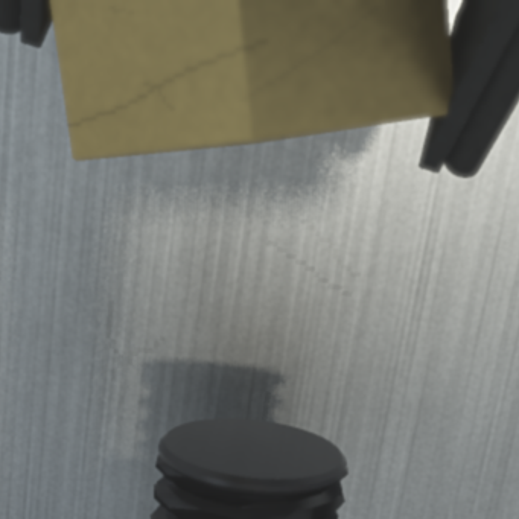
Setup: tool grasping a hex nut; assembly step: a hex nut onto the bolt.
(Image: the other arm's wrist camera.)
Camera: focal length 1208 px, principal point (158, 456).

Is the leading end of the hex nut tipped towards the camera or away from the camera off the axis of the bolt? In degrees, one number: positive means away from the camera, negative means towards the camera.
-2
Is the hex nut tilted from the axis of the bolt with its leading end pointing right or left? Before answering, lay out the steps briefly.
Leading end at (263, 133)
10 mm back along its center line: (252, 17)
If it were straight, that would be at (275, 16)
The difference has a component of 23.4 px left
At about 11.31 px/mm, that's 23.4 / 11.31 = 2.1 mm
Its tail end leans asin(2.1 / 10) = 12° that way, so its leading end points right
Final answer: Right
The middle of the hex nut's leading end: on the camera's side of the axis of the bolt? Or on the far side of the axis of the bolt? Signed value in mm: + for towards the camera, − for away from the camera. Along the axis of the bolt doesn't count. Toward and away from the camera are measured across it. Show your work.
Leading end at (263, 133), bolt at (253, 446)
Gap along the axis ≈ 31.0 mm
Pushed straight on, it lands at (230, 452)
Its miss has a component of 8.4 px towards the camera
Scale that way ≈ 3.24 px/mm
Offset = 8.4 / 3.24 = 2.6 mm
Final answer: +2.6
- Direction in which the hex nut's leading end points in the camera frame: [0.13, 0.95, 0.28]
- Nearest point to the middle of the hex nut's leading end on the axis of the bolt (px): (287, 133)
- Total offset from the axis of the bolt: 3.4 mm
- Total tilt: 12 degrees
